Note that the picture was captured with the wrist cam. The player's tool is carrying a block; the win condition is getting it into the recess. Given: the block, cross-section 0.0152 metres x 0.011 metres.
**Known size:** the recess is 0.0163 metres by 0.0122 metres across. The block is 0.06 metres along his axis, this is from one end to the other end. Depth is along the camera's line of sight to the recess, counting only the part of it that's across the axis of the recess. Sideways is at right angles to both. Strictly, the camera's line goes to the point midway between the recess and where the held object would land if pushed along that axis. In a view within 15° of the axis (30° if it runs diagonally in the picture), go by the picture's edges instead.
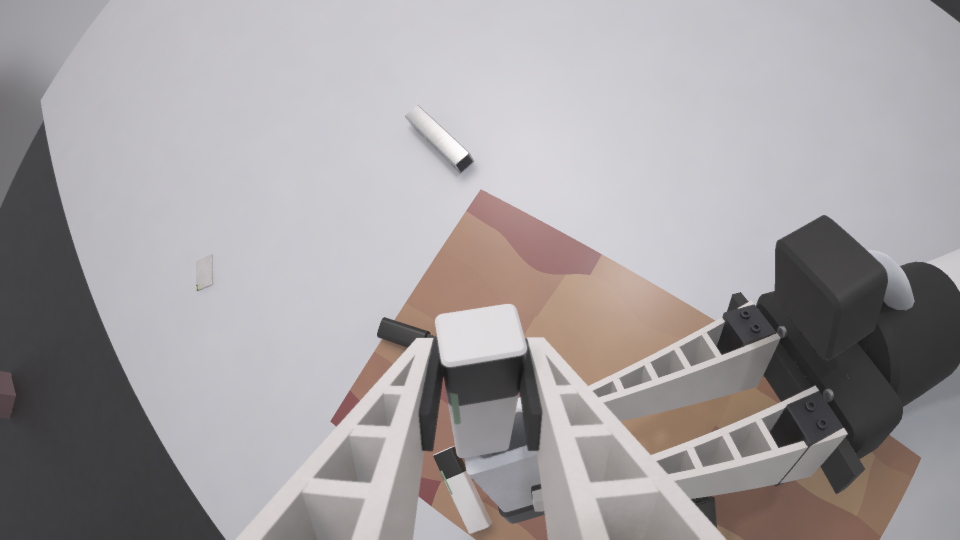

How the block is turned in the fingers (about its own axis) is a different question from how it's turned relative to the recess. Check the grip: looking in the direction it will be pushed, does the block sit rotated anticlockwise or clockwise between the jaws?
It sits rotated anticlockwise between the jaws.
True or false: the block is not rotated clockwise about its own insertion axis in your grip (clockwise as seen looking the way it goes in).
True
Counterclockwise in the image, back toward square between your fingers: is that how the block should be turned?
No
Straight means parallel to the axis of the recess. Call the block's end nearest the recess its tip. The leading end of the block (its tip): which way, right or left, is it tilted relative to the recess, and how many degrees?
Left, 11°
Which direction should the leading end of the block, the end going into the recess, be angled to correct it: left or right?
right
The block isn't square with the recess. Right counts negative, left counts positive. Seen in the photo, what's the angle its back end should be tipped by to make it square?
11°
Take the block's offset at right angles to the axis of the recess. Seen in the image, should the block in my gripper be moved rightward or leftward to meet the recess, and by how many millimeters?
Rightward, 6 mm
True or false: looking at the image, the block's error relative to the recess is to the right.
False
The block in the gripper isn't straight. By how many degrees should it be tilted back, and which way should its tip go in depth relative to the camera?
19°, tip toward the camera
